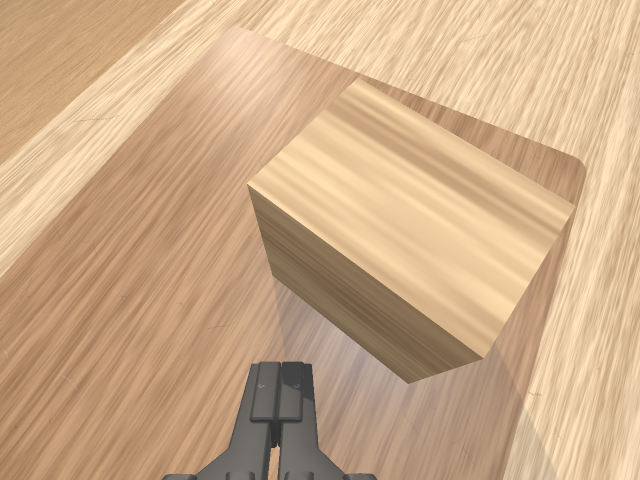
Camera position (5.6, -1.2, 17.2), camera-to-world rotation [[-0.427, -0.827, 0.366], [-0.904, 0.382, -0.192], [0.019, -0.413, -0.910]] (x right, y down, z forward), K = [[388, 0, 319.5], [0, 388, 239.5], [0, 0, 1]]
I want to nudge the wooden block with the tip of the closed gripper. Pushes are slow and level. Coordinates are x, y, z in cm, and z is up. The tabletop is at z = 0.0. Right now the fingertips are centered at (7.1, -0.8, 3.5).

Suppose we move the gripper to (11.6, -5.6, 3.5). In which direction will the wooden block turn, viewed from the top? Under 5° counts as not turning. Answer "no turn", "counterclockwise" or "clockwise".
clockwise

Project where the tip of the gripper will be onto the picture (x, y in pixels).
(348, 214)

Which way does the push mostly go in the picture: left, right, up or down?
up

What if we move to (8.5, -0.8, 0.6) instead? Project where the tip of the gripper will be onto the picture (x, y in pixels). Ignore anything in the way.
(273, 349)

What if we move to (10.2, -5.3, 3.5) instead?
(358, 245)

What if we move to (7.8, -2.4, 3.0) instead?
(317, 339)

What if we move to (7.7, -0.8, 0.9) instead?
(281, 368)
